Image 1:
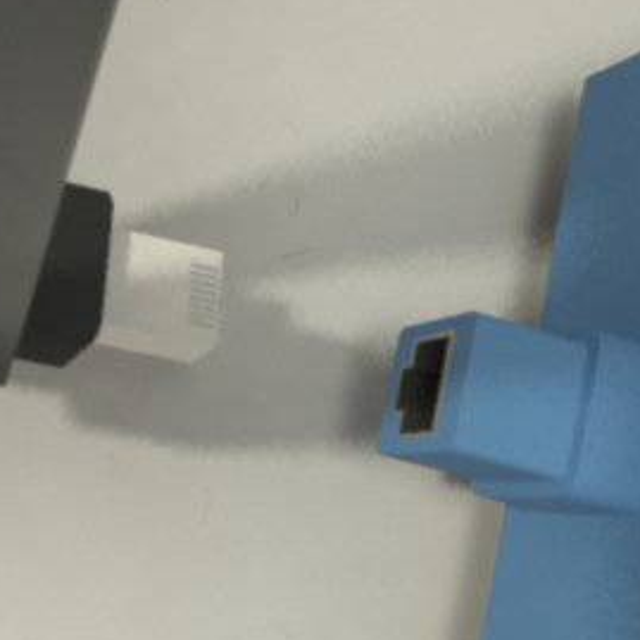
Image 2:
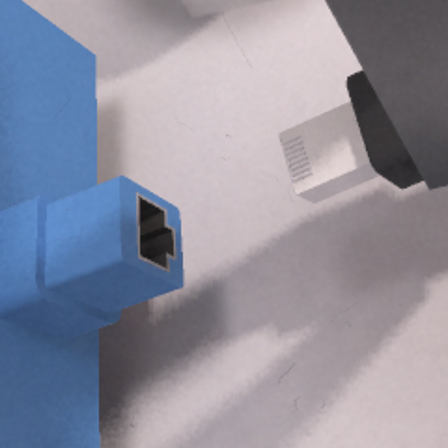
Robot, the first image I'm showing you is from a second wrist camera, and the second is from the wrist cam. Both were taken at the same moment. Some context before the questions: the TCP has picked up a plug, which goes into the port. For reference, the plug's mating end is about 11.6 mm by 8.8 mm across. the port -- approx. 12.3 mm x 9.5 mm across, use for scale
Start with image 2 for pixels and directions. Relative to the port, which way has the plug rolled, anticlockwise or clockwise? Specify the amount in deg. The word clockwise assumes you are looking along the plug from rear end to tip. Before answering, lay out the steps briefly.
Across its tip, its midline runs from (287, 139) to (304, 199)
Matched to the port, that would run from (290, 142) to (301, 198)
So it's rolled about 10° anticlockwise
Answer: Anticlockwise, 10 degrees
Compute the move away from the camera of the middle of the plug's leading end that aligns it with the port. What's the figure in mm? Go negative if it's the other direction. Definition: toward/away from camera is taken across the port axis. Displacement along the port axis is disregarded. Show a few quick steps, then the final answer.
Image 2: tip at (295, 169), port at (152, 232)
Image 1: tip at (208, 308), port at (424, 385)
Let g be the gap along the axis, d the offset away from image 2's camera, and s the offset downward in image 2
s ≈ -1.6 mm
In image 2 it looks 25.1 mm out along the axis: 0.84 g + 0.54 d = 25.1
In image 1 it looks -1.8 mm across the axis (down is positive): 0.75 d - 0.66 s = -1.8
Solving: g = 32.3 mm, d = -3.8 mm
Answer: +3.8
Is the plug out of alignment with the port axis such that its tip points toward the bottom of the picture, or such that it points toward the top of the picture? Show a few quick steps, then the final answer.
Tip at (295, 169)
10 mm back along its center line: (347, 146)
If it were straight, that would be at (347, 149)
The difference has a component of 3.0 px toward the top of the picture
At about 6.0 px/mm, that's 3.0 / 6.0 = 0.5 mm
Its rear end leans asin(0.5 / 10) = 3° that way, so its tip points toward the bottom of the picture
Answer: Down
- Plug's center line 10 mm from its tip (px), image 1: (129, 291)
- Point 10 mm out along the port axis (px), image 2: (199, 215)
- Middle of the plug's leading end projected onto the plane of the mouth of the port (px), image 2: (137, 228)
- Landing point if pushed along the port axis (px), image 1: (445, 376)
